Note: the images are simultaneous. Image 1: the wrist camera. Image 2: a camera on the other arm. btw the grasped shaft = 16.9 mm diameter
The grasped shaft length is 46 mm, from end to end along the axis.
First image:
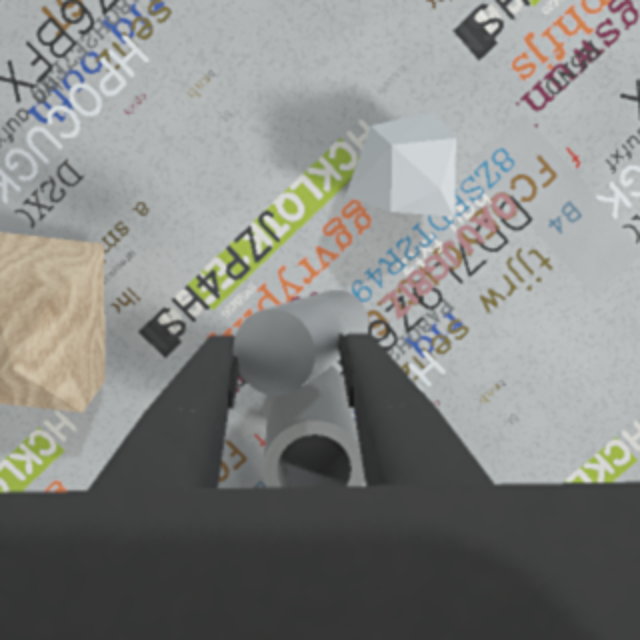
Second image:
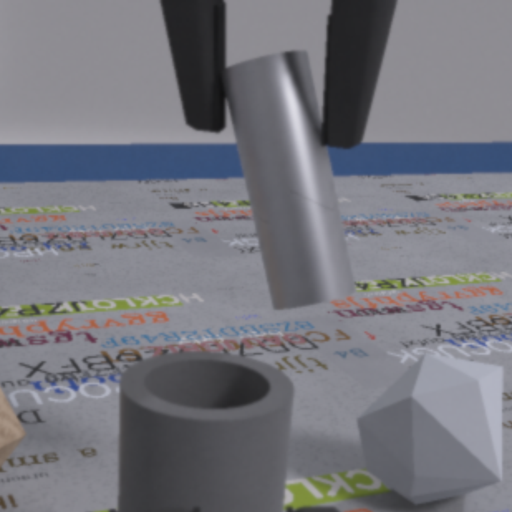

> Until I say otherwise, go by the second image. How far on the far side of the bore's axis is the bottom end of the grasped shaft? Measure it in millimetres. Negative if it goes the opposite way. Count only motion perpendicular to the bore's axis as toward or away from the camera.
+39.3

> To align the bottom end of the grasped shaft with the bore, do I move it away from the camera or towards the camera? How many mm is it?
towards, 39.3 mm

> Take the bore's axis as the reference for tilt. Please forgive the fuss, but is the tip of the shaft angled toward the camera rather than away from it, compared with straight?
Yes

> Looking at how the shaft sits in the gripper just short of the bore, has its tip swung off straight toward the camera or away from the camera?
Its tip has swung 12° toward the camera.

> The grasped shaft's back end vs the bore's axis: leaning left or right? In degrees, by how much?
left, 17°
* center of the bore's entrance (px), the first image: (314, 469)
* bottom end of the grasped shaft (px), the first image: (337, 321)
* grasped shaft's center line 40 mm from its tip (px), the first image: (284, 346)
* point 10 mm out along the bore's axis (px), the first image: (315, 488)
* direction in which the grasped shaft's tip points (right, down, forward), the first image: [0.32, -0.03, 0.95]
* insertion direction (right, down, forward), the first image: [-0.02, -0.15, 0.99]
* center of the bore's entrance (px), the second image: (207, 382)
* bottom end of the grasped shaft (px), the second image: (314, 299)
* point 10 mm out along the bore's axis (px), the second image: (210, 325)
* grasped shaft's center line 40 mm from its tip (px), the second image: (271, 96)
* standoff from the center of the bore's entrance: 3.1 mm
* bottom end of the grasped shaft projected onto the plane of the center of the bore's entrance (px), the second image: (313, 314)
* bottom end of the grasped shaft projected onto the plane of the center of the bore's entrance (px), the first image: (336, 318)
